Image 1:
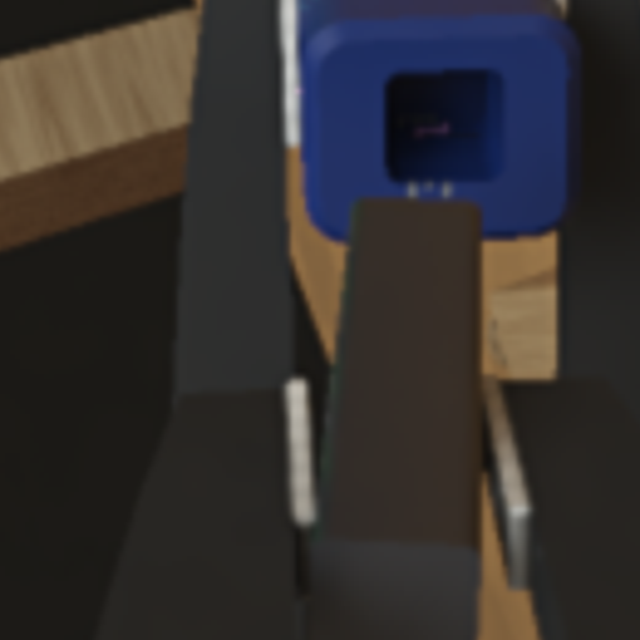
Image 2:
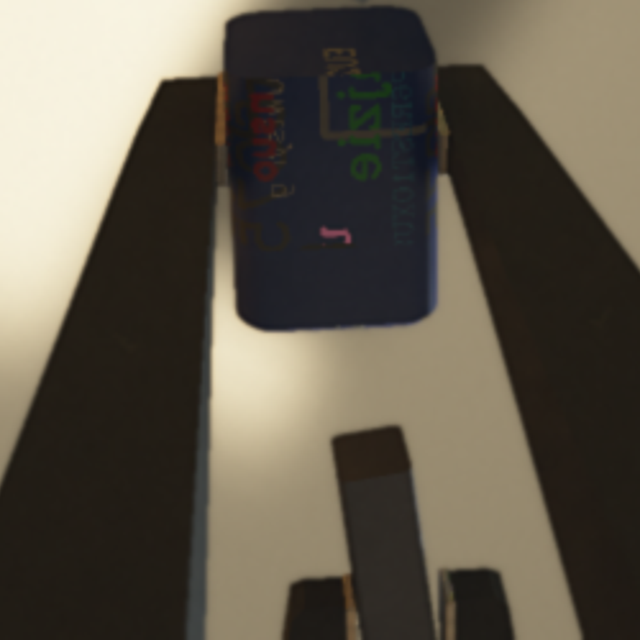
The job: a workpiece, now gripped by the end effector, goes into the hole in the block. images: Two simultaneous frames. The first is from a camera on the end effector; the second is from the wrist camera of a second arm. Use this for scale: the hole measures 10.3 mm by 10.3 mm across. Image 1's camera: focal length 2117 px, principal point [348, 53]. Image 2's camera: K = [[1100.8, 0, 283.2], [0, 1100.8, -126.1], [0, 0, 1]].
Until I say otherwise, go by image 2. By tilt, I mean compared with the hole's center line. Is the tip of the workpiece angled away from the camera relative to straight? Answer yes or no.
yes

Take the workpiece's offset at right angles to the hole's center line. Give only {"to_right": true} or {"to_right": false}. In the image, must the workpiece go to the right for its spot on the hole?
{"to_right": false}

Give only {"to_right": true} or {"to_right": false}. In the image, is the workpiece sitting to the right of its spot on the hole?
{"to_right": true}

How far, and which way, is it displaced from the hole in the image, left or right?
4.5 mm right

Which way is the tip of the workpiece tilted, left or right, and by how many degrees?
Left, 6.7 degrees

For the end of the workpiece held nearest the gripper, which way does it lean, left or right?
right
